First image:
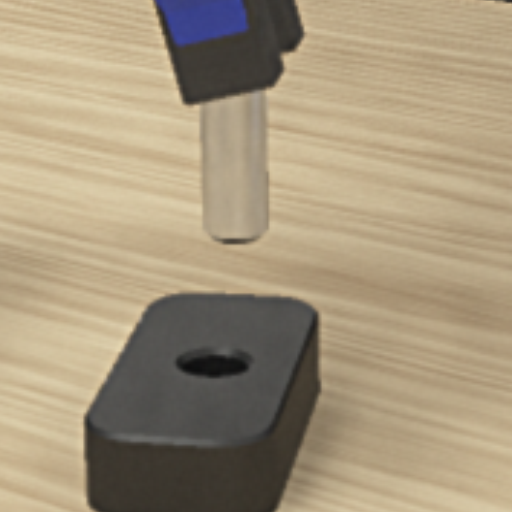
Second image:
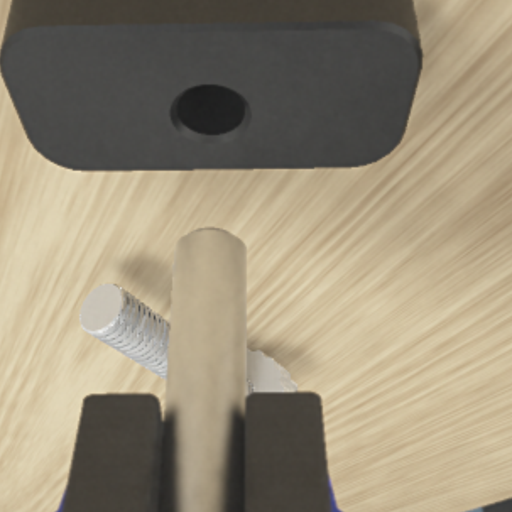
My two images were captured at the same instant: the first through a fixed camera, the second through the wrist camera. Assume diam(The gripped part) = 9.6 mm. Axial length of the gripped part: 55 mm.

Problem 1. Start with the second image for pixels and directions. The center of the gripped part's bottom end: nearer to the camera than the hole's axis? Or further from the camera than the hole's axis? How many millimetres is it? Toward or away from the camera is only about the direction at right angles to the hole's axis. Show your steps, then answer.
The second image: tip at (211, 242), hole at (210, 115)
The first image: tip at (236, 236), hole at (214, 362)
Let g be the gap along the axis, d the offset away from the second image's camera, and s the offset to the right in the second image
s ≈ 0.5 mm
In the second image it looks 16.2 mm out along the axis: 0.71 g + 0.7 d = 16.2
In the first image it looks 17.7 mm out along the axis: 0.93 g - 0.1 d + 0.36 s = 17.7
Solving: g = 19.2 mm, d = 3.6 mm
Answer: Further, 3.6 mm
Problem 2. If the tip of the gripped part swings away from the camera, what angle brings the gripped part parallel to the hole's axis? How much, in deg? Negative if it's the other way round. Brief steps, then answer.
If it were straight, the gripped part would be seen about 56° from end-on
It's seen about 56° from end-on
Its back end leans 56 - 56 = 0°
Answer: 0
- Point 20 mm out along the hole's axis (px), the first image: (211, 231)
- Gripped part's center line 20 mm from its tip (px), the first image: (233, 102)
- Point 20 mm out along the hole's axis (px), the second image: (207, 231)
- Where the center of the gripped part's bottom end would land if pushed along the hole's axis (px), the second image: (213, 133)
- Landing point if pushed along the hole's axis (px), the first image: (239, 363)
